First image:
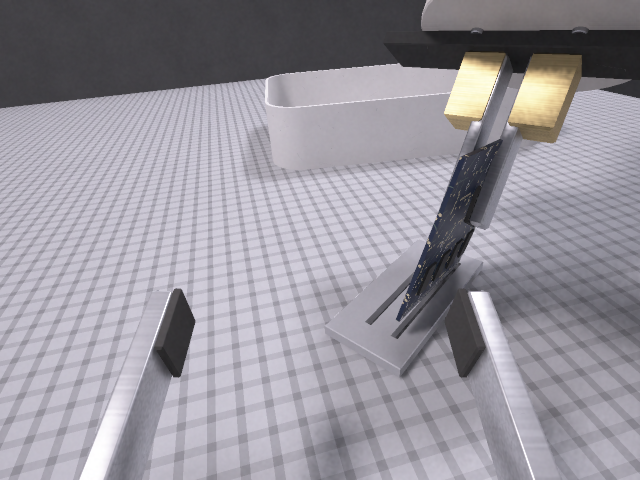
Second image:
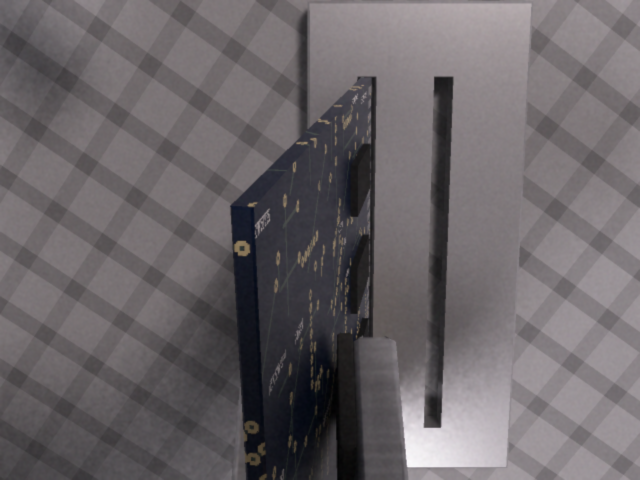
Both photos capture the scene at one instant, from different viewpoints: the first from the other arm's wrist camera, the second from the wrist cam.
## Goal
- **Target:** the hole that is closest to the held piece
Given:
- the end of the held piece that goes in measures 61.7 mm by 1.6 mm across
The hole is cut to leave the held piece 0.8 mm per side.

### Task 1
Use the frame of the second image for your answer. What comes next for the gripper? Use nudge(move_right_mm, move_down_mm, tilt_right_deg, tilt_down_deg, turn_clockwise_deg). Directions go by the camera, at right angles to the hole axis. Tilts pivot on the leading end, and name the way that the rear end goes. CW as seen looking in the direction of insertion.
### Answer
nudge(0.3, 0.7, 10, -9, 0)
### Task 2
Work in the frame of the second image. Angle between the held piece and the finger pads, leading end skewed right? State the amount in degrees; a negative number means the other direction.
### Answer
+10
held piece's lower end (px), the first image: (430, 288)
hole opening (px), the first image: (429, 295)
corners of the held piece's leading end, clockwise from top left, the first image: (396, 318), (454, 263), (457, 265), (400, 321)
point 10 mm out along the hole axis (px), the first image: (431, 279)
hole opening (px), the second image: (364, 260)
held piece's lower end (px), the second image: (364, 262)
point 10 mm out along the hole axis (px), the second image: (368, 274)
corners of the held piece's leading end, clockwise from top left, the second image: (361, 83), (371, 83), (367, 414), (359, 413)
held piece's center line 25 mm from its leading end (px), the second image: (343, 329)
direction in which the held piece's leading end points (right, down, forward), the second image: [0.18, -0.33, 0.93]
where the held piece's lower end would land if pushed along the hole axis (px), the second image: (363, 256)
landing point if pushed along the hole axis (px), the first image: (429, 296)
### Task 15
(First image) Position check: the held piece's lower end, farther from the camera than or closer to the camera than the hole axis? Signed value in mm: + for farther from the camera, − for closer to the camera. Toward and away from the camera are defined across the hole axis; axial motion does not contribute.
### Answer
-0.8
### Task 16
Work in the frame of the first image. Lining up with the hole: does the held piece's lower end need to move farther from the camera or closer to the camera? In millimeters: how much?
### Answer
0.8 mm farther
